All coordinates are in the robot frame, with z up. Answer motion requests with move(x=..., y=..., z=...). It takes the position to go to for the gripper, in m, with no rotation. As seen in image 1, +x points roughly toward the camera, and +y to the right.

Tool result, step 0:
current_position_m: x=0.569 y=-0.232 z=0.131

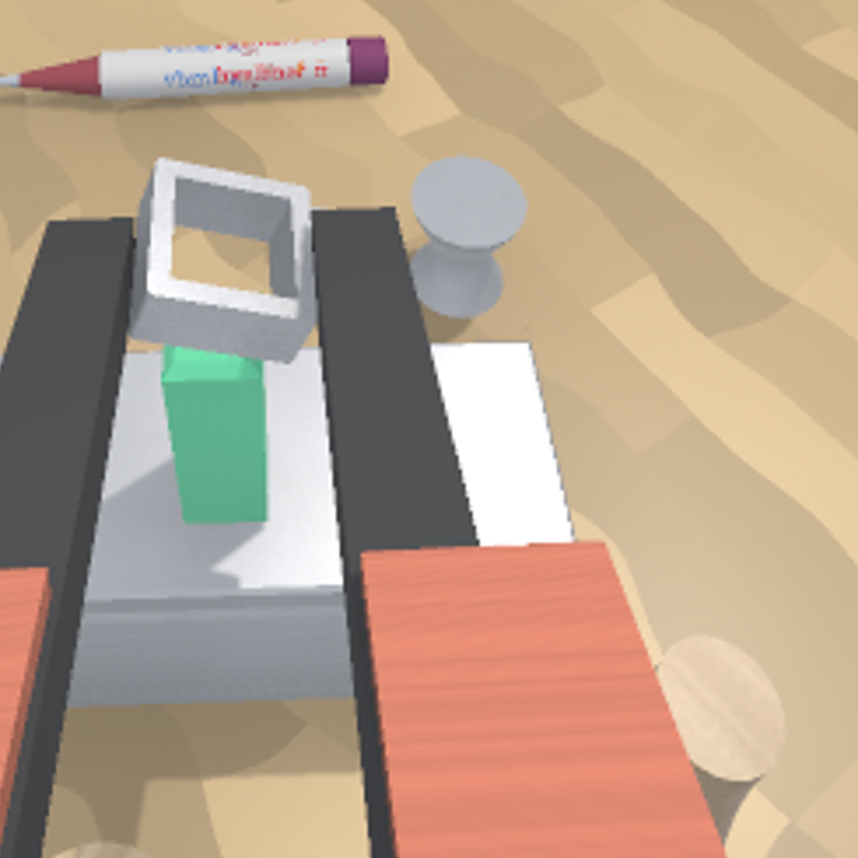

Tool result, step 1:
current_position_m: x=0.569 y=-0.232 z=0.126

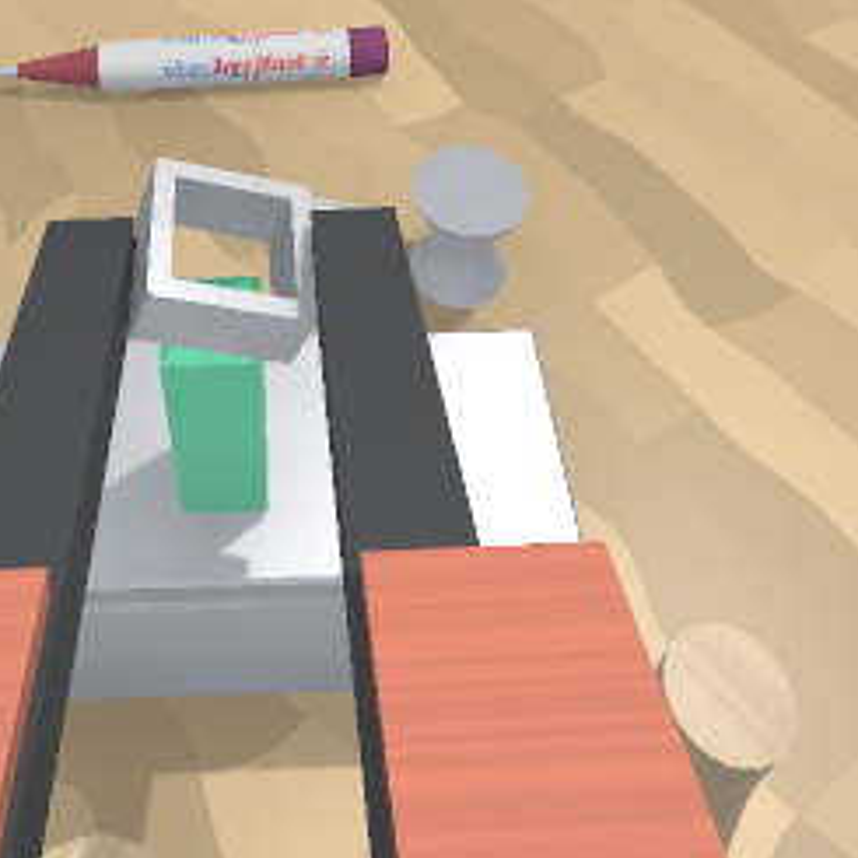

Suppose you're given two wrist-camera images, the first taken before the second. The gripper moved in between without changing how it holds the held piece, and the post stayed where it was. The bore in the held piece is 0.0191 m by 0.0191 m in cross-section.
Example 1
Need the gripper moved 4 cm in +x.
move(x=0.609, y=-0.232, z=0.126)
